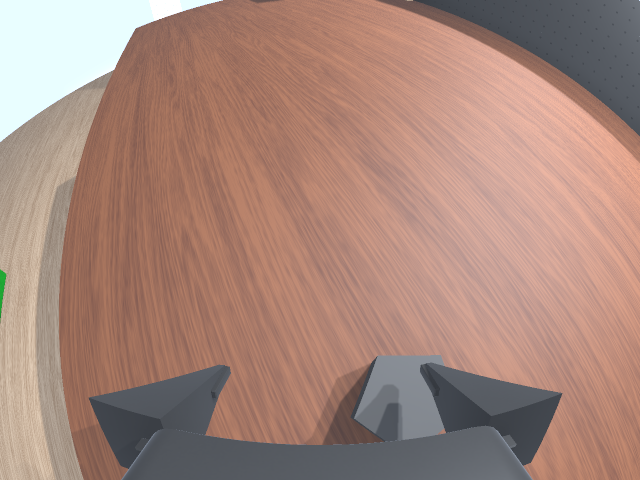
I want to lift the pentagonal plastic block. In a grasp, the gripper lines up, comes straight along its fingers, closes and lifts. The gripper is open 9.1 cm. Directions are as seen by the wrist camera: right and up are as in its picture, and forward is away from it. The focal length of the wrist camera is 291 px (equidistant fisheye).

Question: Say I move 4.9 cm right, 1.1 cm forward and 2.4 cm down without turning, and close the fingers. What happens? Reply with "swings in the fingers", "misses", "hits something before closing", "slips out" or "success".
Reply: success

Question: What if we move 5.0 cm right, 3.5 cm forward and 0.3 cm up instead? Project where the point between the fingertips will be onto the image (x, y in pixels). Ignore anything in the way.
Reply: (408, 338)

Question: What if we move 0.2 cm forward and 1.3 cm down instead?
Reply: (324, 394)

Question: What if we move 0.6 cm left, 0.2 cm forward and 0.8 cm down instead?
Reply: (312, 386)
